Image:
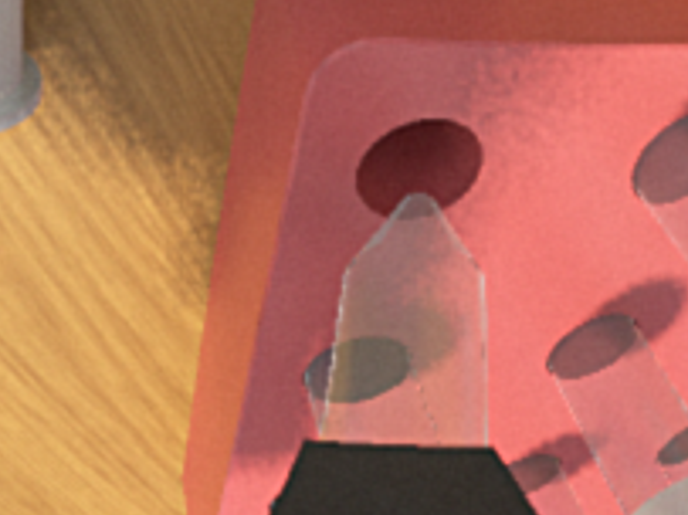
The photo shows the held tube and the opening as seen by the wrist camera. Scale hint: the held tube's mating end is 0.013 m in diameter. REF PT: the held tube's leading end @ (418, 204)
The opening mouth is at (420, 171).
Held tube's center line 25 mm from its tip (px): (406, 401)
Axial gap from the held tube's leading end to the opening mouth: 2.3 mm
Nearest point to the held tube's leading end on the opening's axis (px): (426, 185)
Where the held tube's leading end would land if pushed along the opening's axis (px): (412, 190)

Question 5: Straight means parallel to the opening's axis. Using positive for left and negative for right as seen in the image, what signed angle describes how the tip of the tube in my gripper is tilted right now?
-16.9°

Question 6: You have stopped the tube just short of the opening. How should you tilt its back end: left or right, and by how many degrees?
Right, 16.9°

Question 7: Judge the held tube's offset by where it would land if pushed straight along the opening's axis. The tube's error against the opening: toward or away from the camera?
Away

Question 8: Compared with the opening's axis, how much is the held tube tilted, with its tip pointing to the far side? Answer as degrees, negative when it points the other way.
6.1

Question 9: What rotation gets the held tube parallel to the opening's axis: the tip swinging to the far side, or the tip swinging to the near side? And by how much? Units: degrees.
Near side, 6.1°
